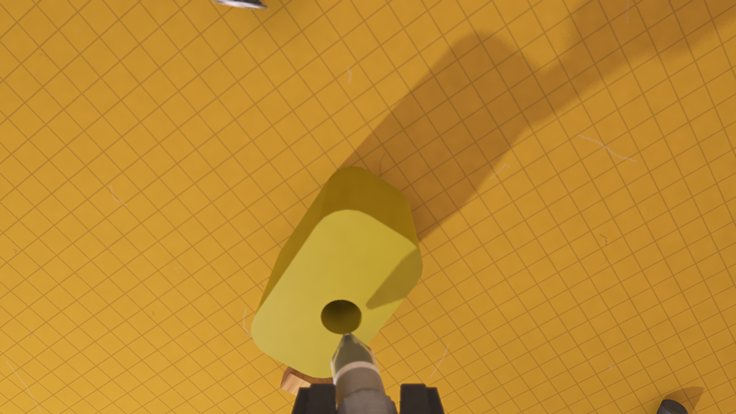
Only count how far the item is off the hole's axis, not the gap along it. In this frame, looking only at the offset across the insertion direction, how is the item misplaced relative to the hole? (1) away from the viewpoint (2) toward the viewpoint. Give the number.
1

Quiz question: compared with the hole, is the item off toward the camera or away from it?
Away from it

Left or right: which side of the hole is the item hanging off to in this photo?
right

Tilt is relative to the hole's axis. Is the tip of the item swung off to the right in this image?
No.

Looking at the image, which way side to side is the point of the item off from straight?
Left
